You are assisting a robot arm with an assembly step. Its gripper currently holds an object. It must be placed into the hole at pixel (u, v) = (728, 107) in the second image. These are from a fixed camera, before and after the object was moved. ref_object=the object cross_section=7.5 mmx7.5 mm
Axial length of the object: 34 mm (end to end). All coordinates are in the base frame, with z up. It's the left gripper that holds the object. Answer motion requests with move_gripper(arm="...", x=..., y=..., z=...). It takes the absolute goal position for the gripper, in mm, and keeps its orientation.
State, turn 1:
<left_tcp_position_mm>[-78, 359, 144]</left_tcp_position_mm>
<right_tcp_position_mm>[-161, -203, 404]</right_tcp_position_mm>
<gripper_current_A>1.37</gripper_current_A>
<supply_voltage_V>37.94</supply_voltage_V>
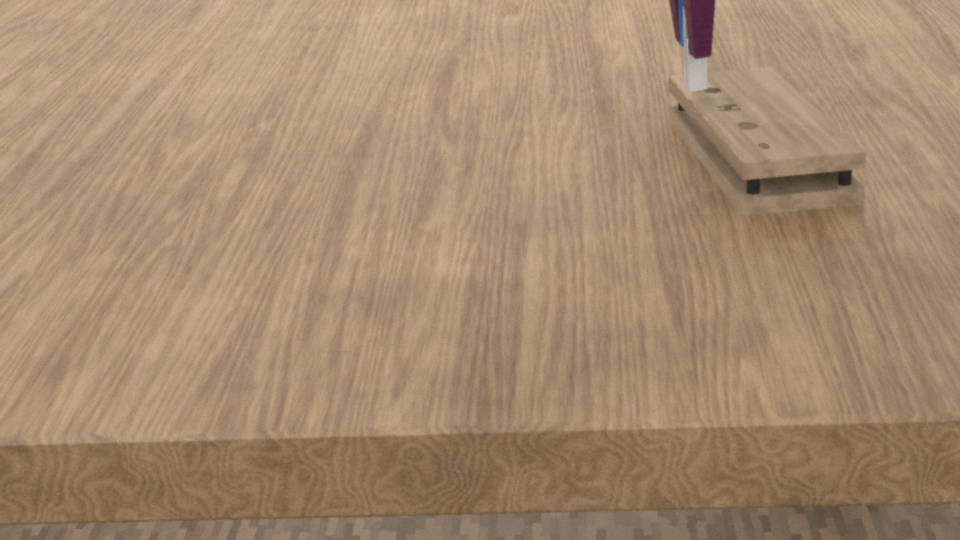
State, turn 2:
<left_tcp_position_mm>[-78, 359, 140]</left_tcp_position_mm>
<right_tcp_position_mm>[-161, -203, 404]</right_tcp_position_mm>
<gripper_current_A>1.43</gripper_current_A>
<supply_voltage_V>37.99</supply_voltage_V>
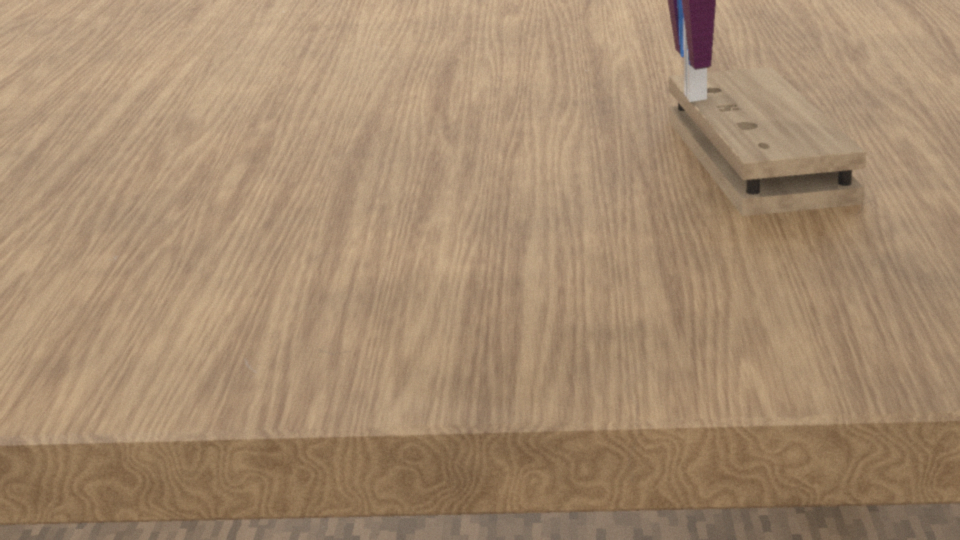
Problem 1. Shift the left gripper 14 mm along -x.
move_gripper(arm="left", x=-92, y=359, z=140)
